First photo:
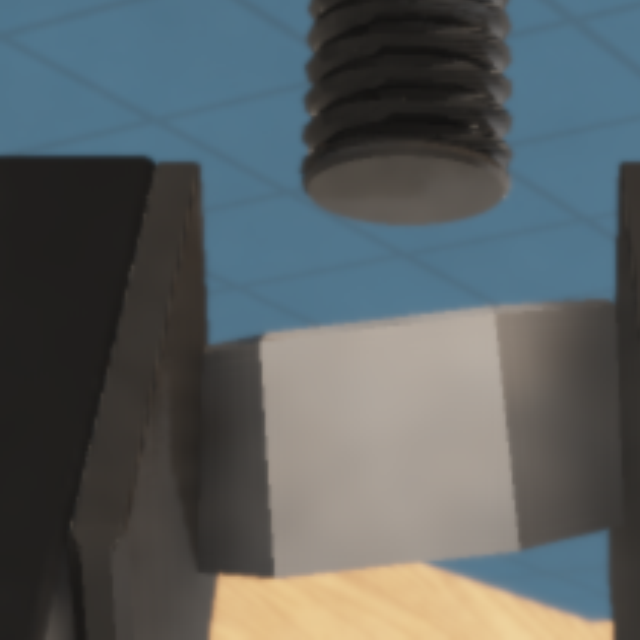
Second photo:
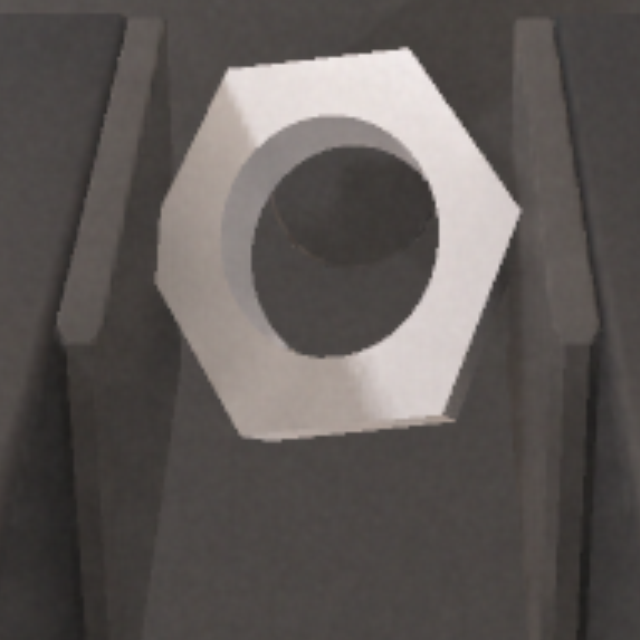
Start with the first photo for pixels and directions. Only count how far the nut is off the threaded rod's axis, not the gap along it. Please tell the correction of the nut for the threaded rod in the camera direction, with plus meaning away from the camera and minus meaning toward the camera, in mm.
+3 mm
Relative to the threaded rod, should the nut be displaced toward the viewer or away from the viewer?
Away from the viewer
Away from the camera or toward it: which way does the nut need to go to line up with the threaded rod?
away
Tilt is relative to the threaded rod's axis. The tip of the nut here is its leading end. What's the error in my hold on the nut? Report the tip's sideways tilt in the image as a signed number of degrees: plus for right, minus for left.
-7°
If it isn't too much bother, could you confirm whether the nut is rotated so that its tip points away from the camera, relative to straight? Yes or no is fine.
No
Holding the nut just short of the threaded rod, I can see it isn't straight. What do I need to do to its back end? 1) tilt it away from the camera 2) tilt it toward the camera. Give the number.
2
